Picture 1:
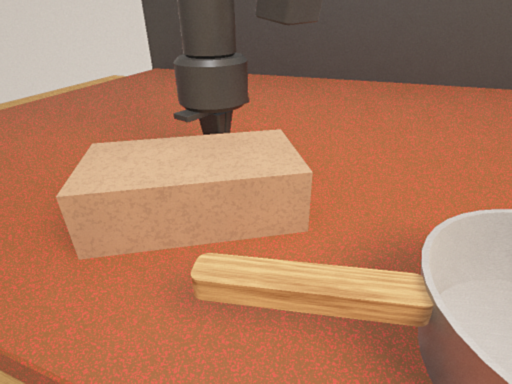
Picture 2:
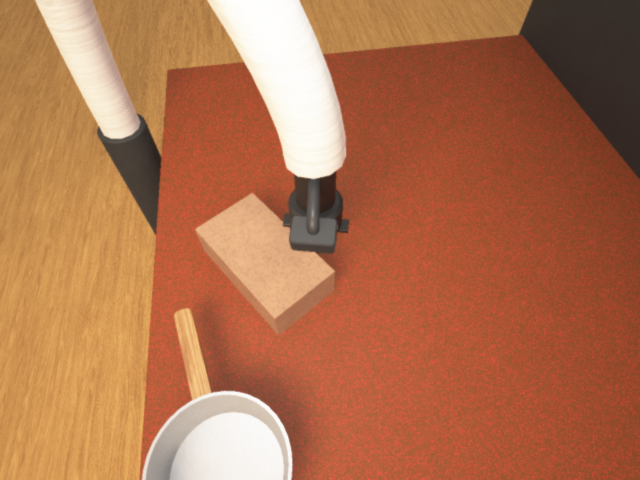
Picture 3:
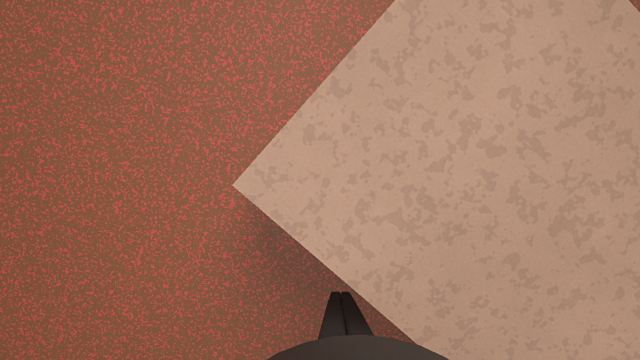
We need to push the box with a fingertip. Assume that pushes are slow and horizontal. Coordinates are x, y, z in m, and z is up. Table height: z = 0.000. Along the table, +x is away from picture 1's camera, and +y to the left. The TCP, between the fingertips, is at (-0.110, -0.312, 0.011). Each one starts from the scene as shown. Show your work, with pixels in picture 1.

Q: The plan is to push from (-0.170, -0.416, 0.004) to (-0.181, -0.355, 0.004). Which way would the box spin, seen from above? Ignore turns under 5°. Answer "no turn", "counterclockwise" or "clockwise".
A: Center of mass: (194, 185)
Path: (316, 194) to (256, 201)
The line of the push goes through the center of mass.
That leaves almost no lever to turn it.
Answer: no turn

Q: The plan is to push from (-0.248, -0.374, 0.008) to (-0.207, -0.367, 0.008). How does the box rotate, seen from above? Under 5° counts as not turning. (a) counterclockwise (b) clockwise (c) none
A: Center of mass: (194, 185)
Path: (280, 240) to (269, 212)
Looking along the push, its line passes 0.065 m right of the center of mass.
Pushing on the right turns it counterclockwise.
Answer: a

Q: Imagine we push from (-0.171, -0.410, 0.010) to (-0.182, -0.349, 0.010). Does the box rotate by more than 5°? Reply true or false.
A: Center of mass: (194, 185)
Path: (310, 190) to (249, 197)
The line of the push goes through the center of mass.
That leaves almost no lever to turn it.
Answer: false
